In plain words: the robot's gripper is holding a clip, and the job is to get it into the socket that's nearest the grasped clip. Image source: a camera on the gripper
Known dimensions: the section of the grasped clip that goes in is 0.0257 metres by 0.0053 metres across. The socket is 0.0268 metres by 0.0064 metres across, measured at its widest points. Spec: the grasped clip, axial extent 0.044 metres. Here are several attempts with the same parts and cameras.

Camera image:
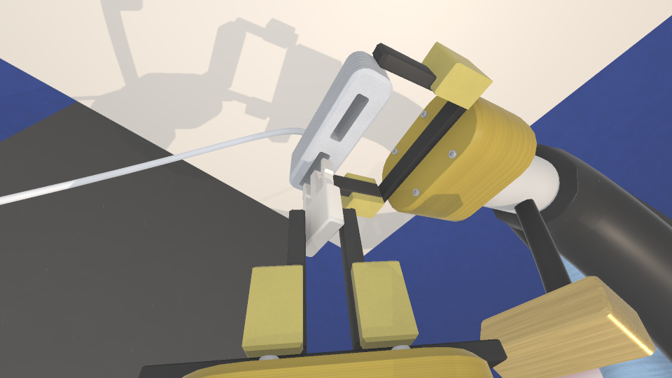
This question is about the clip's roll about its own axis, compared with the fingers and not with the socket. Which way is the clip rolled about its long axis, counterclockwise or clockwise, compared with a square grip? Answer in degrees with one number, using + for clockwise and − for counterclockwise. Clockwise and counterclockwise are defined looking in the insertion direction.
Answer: +28

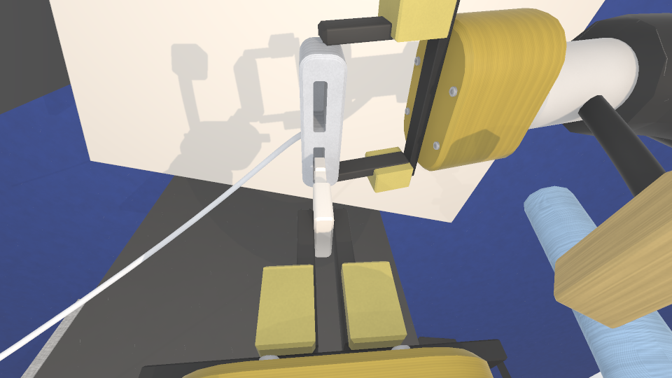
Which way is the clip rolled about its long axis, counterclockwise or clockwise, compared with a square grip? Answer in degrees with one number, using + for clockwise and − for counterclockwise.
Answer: 0
